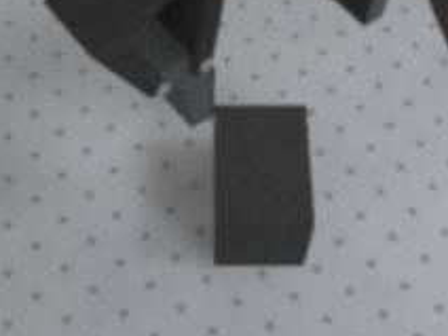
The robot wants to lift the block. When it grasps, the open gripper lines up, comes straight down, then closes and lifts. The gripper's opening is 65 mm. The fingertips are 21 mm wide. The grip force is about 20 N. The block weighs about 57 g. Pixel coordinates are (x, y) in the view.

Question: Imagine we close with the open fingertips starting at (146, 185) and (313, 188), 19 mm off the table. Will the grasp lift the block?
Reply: Yes.
